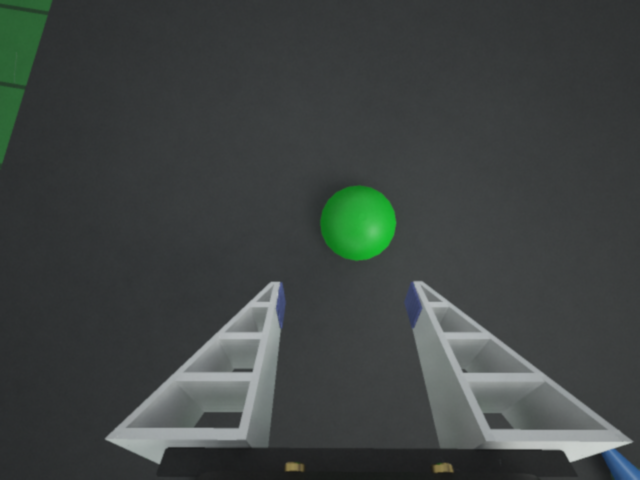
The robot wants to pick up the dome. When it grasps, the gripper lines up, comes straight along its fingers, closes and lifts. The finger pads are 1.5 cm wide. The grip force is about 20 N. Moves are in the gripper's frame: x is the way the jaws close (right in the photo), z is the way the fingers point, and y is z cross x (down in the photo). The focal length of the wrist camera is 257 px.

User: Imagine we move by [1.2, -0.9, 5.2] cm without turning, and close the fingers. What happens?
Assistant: It's held firmly, and lifts cleanly.

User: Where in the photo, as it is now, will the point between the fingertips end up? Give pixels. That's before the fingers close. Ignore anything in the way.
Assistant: [360, 213]
